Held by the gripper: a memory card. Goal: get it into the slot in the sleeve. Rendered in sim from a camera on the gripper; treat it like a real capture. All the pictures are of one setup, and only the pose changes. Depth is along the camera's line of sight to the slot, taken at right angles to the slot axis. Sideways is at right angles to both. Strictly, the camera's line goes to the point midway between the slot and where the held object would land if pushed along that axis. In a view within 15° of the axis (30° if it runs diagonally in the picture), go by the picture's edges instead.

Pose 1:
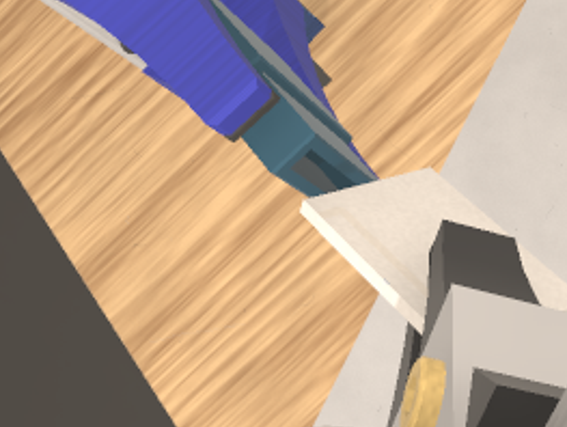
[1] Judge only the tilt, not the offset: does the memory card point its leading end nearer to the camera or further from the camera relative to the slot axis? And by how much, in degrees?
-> Further, 5°
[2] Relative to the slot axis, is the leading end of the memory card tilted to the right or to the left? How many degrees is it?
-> Left, 5°
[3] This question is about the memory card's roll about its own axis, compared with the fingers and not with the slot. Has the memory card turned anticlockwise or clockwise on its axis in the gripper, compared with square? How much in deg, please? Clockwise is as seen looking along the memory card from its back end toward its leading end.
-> 0°
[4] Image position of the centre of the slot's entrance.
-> [339, 187]
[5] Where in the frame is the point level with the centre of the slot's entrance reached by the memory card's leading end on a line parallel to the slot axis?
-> [355, 172]
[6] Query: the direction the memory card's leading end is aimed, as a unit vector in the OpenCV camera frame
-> [-0.68, -0.55, 0.48]
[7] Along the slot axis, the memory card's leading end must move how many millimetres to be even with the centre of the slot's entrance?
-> 3.1 mm

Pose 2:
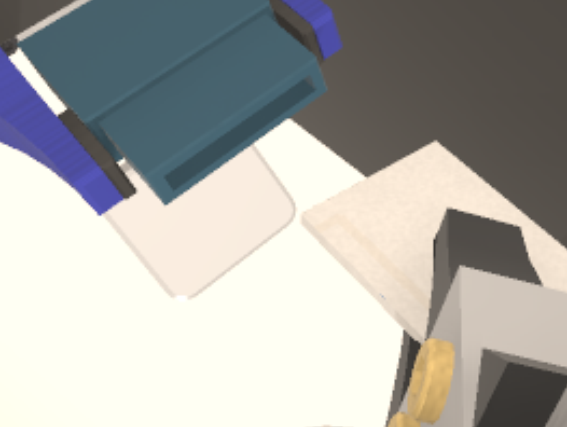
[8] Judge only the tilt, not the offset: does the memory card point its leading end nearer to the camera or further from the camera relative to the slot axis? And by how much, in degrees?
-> 0°
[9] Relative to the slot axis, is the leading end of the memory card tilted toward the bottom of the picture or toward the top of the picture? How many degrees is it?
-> 0°
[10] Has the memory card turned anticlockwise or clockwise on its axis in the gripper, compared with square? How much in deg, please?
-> Anticlockwise, 18°
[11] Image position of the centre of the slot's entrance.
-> [243, 131]
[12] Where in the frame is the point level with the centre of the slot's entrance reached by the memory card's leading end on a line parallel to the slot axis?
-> [295, 110]
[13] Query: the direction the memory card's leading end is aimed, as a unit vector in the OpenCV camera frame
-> [-0.68, -0.55, 0.48]
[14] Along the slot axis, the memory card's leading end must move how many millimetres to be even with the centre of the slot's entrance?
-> 18.5 mm

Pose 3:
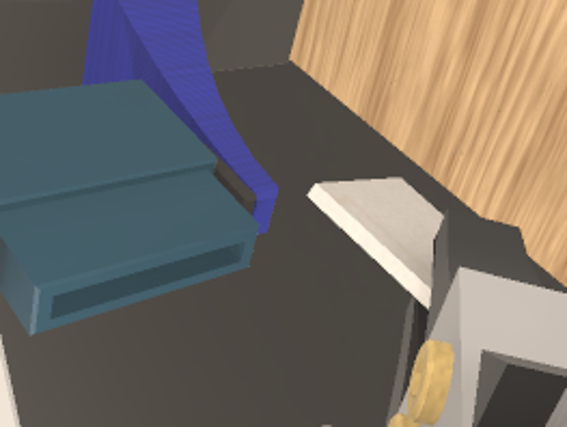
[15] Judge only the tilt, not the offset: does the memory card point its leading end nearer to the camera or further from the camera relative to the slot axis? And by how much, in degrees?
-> Nearer, 12°
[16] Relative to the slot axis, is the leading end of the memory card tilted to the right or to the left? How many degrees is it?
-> Left, 2°
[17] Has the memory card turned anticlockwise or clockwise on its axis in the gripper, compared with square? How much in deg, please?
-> Clockwise, 19°
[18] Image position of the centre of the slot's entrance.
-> [156, 277]
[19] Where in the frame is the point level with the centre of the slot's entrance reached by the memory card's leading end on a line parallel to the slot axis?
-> [336, 165]
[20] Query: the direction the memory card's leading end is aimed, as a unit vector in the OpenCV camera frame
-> [-0.74, -0.62, 0.28]
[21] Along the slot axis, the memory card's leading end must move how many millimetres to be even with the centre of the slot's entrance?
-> 4.7 mm

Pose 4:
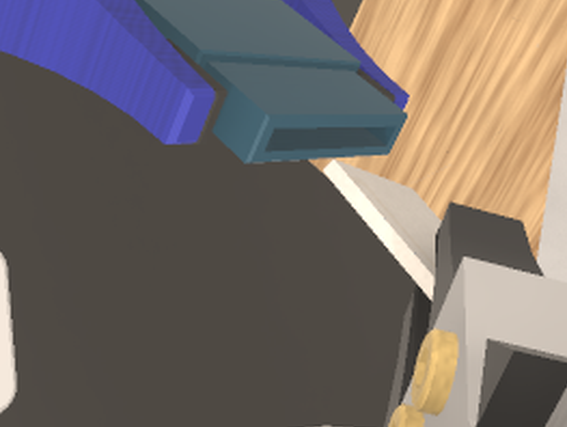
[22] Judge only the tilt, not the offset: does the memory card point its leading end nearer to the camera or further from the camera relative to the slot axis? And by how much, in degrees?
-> Nearer, 4°
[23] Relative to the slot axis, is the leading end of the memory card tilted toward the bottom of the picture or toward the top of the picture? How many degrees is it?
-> Up, 8°
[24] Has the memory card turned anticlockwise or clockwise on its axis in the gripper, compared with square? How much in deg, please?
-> Clockwise, 29°
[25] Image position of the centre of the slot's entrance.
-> [335, 138]
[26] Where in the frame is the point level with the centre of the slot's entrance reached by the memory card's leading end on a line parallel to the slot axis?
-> [334, 148]
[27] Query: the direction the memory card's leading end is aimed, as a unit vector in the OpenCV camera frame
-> [-0.64, -0.67, 0.39]
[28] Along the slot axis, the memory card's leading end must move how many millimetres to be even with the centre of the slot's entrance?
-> 8.1 mm

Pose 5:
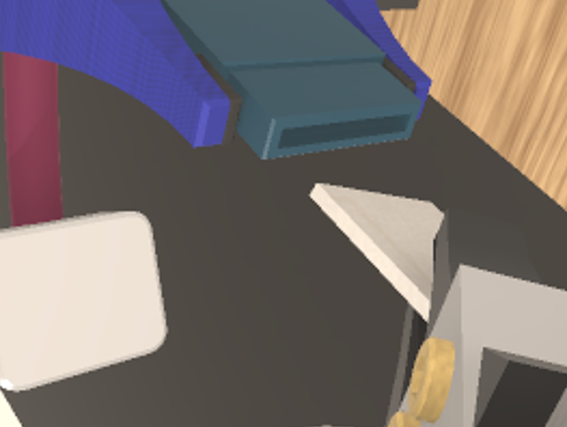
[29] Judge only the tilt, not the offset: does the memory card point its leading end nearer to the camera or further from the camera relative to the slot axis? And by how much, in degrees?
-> Further, 3°
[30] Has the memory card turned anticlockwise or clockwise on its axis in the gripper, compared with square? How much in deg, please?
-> Clockwise, 18°
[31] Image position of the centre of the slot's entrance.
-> [348, 130]
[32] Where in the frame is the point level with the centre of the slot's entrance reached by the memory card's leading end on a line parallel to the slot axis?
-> [312, 133]
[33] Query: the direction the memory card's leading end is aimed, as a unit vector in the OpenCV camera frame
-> [-0.63, -0.52, 0.58]
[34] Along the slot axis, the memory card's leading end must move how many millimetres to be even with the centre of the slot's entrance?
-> 17.1 mm

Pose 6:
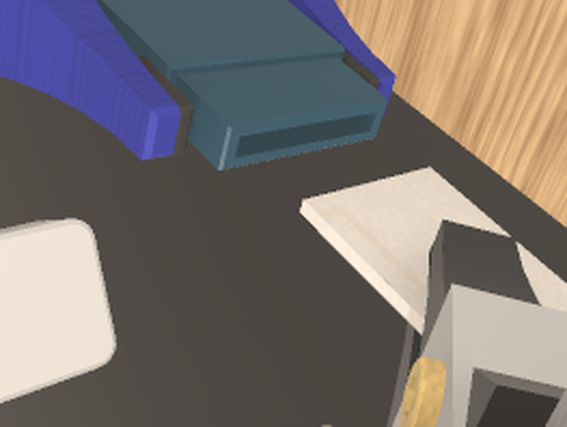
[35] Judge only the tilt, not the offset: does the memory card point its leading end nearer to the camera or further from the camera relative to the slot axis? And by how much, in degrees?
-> 0°
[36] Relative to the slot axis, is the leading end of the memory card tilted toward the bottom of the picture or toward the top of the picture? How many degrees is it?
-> 0°
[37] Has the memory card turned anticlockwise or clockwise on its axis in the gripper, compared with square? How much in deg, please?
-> 0°
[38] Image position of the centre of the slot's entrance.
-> [310, 133]
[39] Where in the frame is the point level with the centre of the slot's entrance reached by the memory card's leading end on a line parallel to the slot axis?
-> [310, 133]
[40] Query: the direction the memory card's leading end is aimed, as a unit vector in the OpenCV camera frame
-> [-0.68, -0.55, 0.48]
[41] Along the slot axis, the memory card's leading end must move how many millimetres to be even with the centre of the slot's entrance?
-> 14.1 mm

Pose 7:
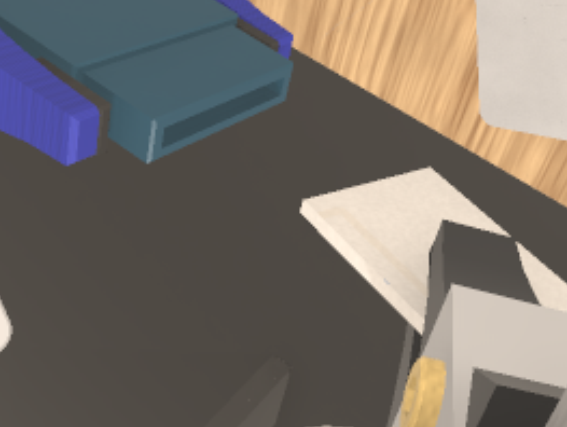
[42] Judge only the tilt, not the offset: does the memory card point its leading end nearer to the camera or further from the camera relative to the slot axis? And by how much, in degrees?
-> Further, 13°
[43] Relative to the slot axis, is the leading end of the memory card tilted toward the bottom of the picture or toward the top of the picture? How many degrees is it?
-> Up, 8°
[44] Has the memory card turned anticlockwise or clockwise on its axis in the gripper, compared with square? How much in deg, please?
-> 0°
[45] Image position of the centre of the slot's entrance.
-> [227, 110]
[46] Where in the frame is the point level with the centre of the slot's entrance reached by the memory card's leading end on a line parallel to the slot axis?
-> [229, 97]
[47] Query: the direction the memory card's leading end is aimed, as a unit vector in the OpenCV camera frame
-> [-0.68, -0.55, 0.48]
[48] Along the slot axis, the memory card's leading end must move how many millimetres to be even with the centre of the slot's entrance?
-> 26.5 mm

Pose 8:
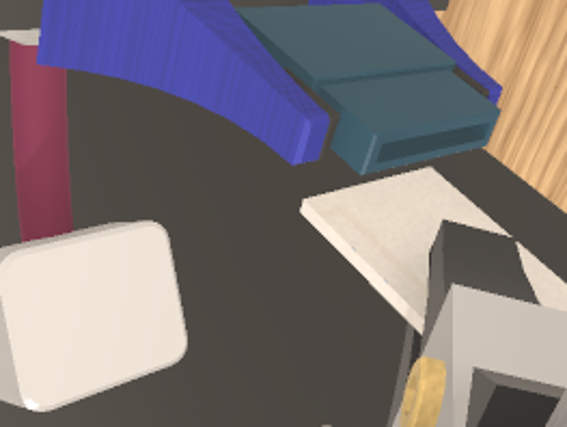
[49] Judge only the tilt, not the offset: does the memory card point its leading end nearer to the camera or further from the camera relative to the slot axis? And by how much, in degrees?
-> 0°
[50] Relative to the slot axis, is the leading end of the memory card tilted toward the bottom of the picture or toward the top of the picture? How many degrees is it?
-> 0°
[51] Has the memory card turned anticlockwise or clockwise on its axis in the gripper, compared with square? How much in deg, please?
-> 0°
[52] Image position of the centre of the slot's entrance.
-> [436, 141]
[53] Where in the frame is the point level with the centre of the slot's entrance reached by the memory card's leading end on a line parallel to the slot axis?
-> [346, 165]
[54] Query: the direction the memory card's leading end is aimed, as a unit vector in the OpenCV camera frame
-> [-0.68, -0.56, 0.48]
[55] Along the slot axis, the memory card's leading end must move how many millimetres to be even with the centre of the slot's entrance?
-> 5.3 mm
